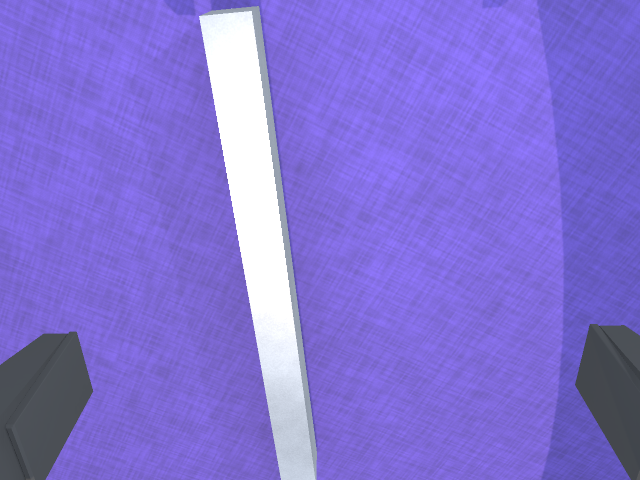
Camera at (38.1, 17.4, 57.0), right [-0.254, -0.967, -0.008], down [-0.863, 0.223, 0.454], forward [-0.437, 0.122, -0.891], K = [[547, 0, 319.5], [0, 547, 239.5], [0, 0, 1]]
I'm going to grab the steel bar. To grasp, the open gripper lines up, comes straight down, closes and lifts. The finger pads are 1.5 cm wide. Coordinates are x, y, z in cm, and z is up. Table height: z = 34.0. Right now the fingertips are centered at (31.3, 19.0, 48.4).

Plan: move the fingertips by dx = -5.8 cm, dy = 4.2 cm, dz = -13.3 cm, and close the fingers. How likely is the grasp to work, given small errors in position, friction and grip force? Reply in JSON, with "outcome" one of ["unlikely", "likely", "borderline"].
{"outcome": "likely"}

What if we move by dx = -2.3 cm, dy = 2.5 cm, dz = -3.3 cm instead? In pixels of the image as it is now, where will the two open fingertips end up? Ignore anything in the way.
(86, 364) and (440, 359)

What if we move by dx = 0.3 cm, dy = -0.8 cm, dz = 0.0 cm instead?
(118, 341) and (622, 334)
